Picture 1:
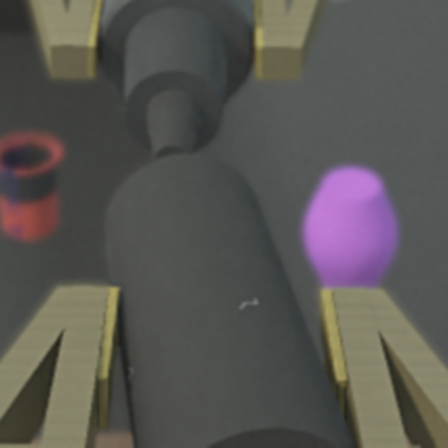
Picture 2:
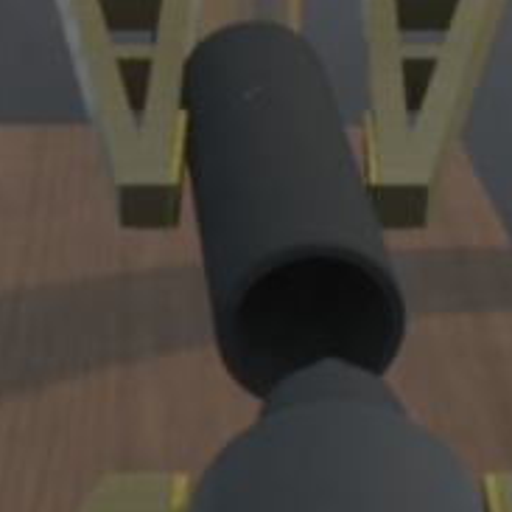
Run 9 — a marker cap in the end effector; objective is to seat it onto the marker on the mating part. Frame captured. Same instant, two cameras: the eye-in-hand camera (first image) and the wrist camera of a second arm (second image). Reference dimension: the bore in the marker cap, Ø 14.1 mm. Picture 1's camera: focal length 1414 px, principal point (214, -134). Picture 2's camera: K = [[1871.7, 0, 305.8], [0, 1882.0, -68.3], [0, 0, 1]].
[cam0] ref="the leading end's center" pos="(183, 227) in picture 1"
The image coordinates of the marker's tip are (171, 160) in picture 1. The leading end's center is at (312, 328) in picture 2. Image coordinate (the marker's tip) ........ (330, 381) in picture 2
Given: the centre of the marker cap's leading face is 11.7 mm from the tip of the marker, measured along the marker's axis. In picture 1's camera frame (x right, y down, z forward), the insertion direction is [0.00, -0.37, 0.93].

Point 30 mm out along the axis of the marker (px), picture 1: (164, 342)
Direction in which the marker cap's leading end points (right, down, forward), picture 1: [-0.14, -0.21, 0.97]
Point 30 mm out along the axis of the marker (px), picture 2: (326, 247)
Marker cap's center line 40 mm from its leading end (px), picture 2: (260, 123)
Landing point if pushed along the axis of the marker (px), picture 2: (312, 386)
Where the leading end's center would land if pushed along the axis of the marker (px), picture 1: (184, 164)
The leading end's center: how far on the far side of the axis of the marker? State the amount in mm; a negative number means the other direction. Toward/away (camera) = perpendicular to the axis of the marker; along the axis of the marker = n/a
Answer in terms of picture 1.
+0.4
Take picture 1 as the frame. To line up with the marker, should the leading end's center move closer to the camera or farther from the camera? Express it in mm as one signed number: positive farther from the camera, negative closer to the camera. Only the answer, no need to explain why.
-0.4
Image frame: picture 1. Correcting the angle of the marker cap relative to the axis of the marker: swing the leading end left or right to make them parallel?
Right
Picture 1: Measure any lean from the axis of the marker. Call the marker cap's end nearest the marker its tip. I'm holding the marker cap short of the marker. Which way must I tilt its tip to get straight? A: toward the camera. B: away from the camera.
A
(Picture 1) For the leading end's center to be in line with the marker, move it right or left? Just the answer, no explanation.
Left
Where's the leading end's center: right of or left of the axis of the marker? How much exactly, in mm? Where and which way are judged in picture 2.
Left, 1.5 mm
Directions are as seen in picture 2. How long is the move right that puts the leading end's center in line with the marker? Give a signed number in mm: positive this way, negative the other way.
+1.5
